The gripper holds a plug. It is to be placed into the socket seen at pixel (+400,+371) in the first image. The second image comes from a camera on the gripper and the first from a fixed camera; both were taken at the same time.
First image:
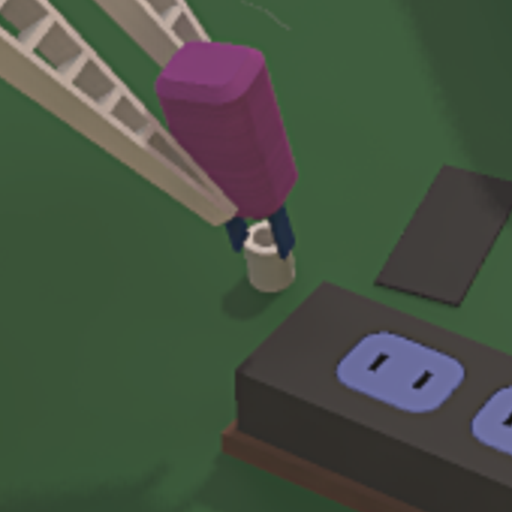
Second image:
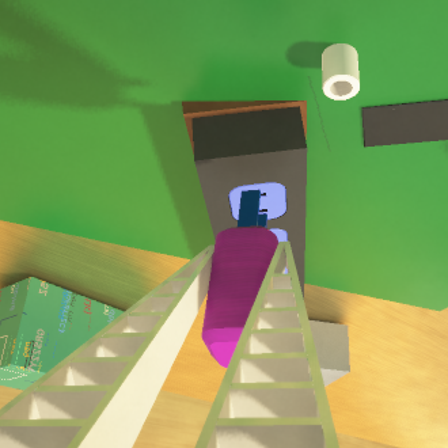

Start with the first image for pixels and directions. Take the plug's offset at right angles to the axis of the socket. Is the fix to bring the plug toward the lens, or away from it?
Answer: Toward the lens, 19.0 mm.

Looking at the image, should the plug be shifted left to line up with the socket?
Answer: No

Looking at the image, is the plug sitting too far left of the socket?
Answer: Yes

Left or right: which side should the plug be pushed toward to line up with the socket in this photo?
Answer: right

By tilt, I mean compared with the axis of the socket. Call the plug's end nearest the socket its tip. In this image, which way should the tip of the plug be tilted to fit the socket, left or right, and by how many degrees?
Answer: Left, 12.0 degrees

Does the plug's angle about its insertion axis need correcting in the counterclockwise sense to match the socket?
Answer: No.

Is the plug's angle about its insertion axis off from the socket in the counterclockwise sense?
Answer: Yes.

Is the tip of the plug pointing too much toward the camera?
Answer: No

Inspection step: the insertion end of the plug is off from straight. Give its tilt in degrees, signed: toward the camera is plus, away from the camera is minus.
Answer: -3.9°
